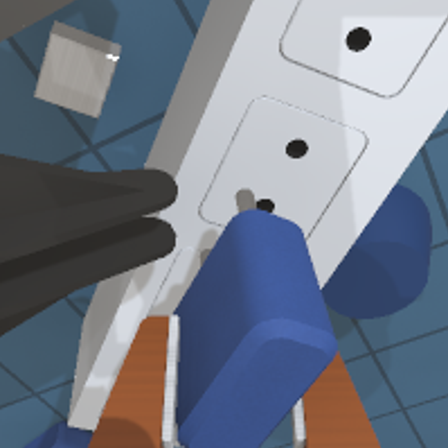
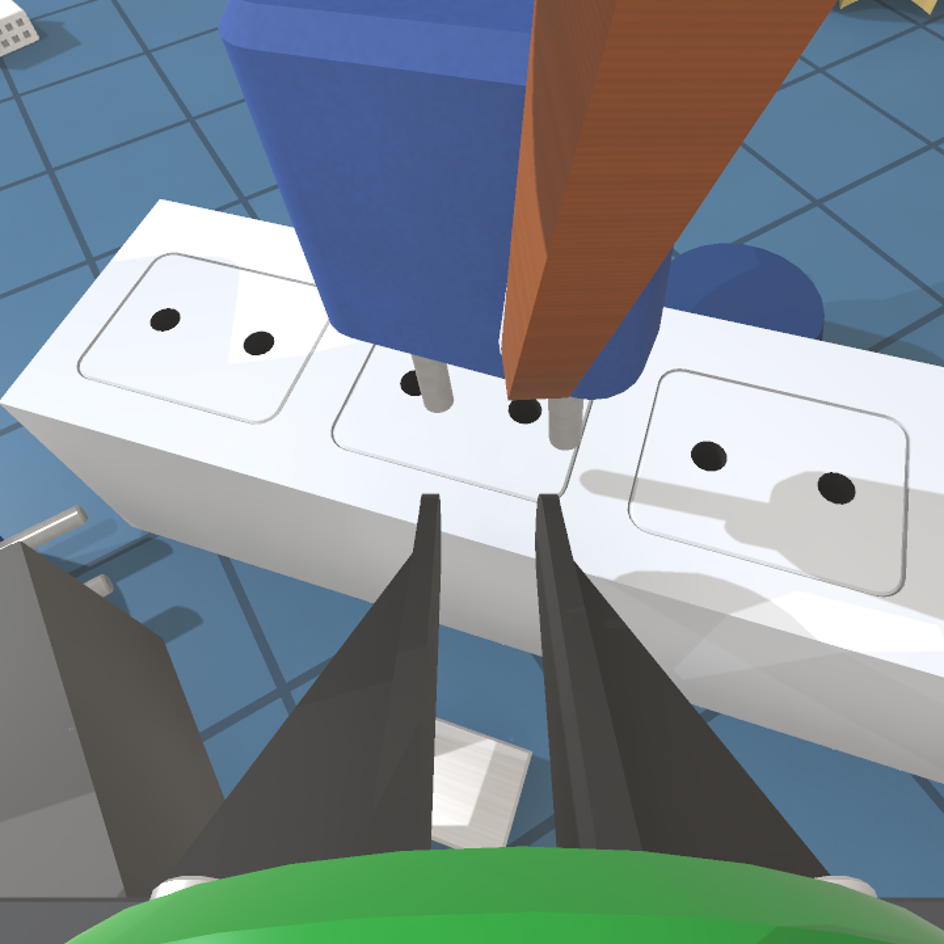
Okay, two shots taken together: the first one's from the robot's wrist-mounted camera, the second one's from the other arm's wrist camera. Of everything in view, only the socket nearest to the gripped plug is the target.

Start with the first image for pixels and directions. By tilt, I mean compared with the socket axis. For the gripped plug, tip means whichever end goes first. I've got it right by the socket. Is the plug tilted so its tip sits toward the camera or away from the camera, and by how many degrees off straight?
Tip away from the camera, 3°
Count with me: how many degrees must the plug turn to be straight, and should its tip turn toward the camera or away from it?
3 degrees, toward the camera.
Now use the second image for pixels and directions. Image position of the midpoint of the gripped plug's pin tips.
x=500, y=420
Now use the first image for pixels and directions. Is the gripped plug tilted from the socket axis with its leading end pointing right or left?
left
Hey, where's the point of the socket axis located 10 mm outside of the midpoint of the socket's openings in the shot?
x=284, y=203
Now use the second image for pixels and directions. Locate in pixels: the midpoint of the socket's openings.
x=469, y=396
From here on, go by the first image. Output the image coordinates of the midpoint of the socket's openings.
x=280, y=179
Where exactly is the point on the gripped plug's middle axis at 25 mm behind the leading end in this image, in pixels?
x=237, y=294
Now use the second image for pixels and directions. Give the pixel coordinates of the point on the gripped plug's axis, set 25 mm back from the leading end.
x=484, y=284
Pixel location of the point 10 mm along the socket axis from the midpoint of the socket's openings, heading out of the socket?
x=467, y=357
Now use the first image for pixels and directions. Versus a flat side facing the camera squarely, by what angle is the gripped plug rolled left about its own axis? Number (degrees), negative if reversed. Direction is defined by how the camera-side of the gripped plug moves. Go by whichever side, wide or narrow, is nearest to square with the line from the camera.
-35
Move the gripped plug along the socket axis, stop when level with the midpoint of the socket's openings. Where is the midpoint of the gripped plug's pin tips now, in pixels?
x=223, y=192
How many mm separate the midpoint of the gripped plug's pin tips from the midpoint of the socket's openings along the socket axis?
13.3 mm
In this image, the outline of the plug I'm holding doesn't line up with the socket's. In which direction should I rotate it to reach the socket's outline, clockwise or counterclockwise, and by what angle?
Counterclockwise, 5°.
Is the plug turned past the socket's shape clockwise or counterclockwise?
clockwise
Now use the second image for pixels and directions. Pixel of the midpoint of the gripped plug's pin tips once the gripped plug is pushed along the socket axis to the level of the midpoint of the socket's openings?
x=500, y=468
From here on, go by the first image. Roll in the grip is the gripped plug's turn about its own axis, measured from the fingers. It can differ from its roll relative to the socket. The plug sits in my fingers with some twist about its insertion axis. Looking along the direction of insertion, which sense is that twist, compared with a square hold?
Clockwise
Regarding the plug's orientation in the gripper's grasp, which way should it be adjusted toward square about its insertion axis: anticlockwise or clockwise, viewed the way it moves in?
Anticlockwise
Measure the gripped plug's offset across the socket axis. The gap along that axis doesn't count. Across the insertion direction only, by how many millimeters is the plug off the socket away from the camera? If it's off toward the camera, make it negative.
+2.1 mm
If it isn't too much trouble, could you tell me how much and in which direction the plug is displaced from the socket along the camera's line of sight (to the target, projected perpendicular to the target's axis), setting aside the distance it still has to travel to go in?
2.1 mm away from the camera
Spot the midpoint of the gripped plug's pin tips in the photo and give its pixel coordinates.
x=225, y=225
